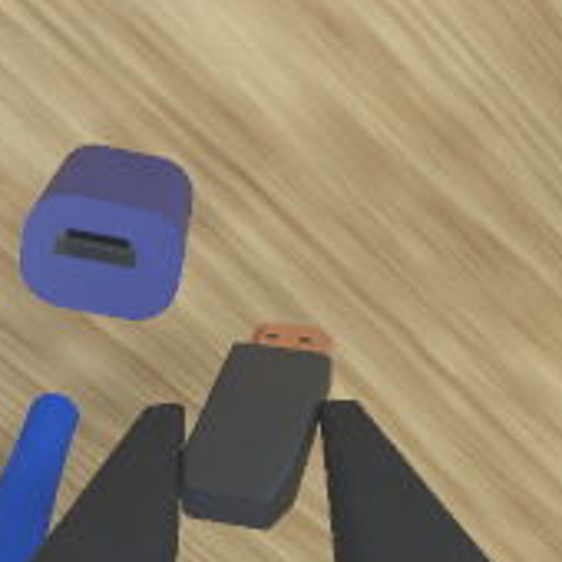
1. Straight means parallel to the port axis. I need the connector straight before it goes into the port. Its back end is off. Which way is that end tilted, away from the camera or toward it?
Away from the camera.
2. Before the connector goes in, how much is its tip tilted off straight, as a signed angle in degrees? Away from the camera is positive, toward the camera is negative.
-15°
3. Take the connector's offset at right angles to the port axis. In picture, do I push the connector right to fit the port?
No
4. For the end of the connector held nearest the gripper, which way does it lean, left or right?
left
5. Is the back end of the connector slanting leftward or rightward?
It slants leftward.
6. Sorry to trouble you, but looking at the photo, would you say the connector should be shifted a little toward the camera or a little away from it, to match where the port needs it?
toward
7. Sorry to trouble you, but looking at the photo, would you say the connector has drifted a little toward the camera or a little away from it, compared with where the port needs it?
away
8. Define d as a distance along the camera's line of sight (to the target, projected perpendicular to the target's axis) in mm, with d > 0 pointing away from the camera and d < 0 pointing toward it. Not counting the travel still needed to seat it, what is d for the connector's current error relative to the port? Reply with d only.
10.7
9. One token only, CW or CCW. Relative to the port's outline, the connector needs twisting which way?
CW
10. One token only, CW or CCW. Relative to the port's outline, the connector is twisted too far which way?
CCW
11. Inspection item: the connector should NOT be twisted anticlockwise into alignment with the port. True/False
True
